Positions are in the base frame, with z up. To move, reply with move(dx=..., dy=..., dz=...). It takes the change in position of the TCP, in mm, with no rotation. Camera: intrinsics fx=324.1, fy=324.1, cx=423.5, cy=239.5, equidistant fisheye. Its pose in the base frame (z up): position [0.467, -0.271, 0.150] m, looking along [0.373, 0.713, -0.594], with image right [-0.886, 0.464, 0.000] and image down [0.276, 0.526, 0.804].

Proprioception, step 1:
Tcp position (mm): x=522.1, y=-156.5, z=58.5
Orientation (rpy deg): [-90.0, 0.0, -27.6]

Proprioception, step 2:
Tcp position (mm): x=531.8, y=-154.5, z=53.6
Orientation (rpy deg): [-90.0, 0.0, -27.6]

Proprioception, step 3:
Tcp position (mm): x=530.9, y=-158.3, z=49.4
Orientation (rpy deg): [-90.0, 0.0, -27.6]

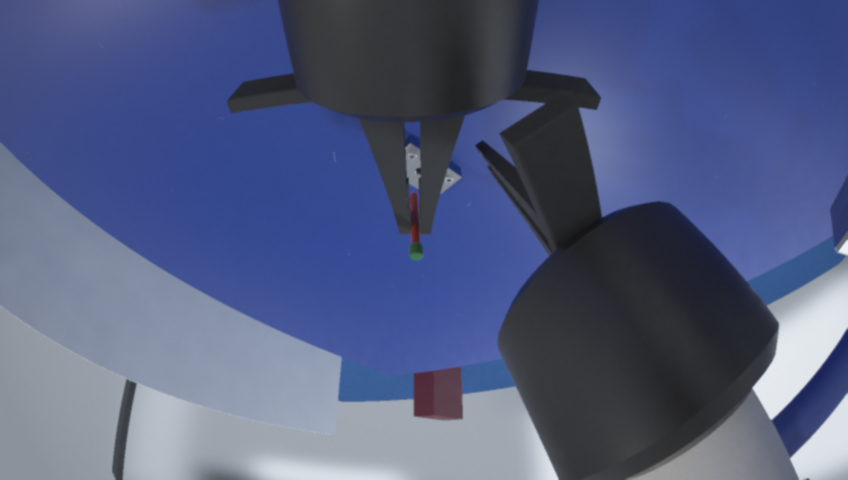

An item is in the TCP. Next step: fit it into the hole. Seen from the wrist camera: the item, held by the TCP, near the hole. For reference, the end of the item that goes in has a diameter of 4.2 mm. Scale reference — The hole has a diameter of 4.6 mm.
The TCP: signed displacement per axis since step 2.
x=-0.9, y=-3.8, z=-4.2
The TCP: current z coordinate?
49.4 mm
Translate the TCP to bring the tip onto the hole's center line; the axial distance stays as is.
move(dx=-2.7, dy=0.9, dz=0.0)
